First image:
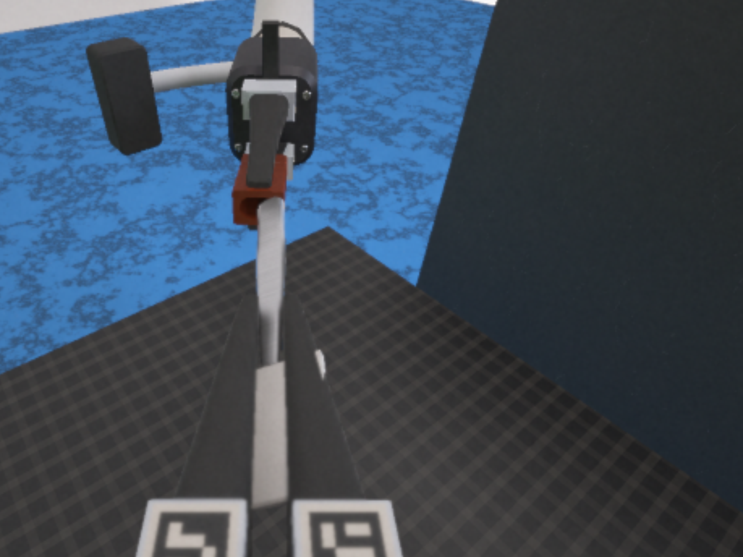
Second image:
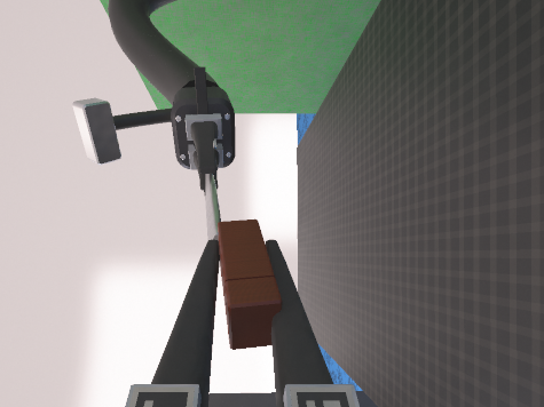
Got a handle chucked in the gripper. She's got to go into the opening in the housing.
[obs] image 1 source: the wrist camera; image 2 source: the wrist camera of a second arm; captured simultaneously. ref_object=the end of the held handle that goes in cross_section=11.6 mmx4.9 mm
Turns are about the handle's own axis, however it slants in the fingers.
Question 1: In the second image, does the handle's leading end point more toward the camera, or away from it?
Toward
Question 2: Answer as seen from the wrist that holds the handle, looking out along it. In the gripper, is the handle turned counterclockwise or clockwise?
Counterclockwise
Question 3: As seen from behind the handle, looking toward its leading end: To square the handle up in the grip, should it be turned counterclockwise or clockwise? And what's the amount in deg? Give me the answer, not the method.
Clockwise, 24°
